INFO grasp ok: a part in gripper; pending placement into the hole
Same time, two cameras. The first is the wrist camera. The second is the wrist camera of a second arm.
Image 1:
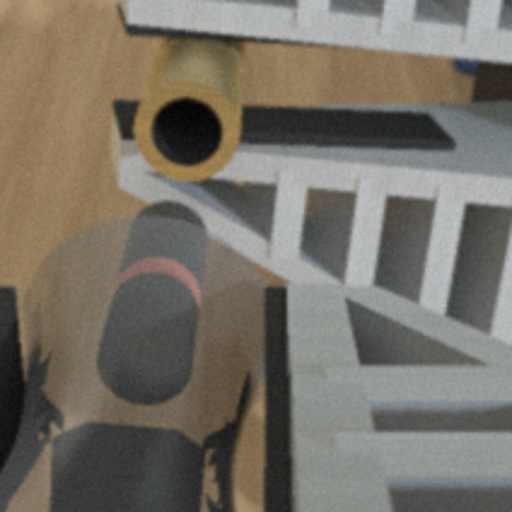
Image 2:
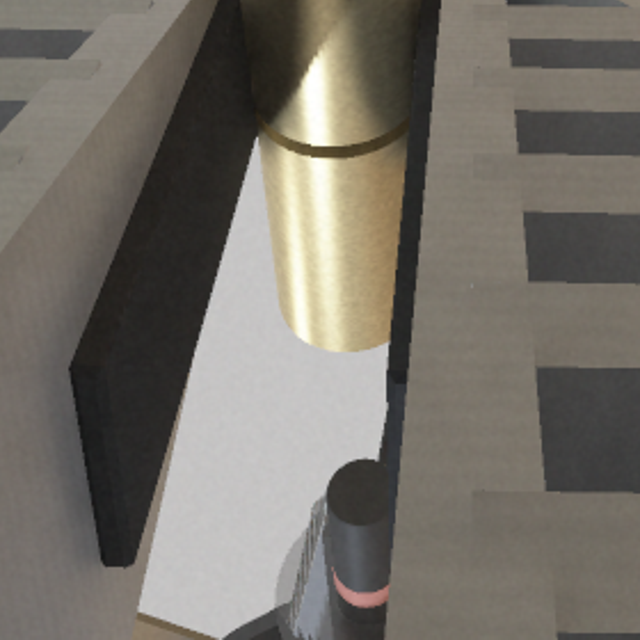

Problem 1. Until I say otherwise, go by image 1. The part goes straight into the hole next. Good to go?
Yes. It's lined up and straight, so slide it straight in.
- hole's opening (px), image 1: (187, 132)
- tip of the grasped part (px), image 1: (168, 235)
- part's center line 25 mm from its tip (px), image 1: (125, 465)
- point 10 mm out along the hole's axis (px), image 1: (178, 179)
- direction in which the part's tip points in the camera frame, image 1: [0.00, -0.45, 0.89]
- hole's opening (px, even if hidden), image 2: (351, 289)
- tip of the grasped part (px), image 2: (362, 491)
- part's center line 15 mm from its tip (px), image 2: (370, 604)
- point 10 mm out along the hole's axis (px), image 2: (359, 398)
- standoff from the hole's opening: 20.0 mm
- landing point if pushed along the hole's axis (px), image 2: (348, 290)
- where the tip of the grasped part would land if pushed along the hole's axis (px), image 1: (188, 130)
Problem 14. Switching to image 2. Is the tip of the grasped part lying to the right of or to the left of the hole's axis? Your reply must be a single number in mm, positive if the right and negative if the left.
-0.2
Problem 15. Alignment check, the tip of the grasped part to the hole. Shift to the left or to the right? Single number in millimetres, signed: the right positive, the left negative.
0.2
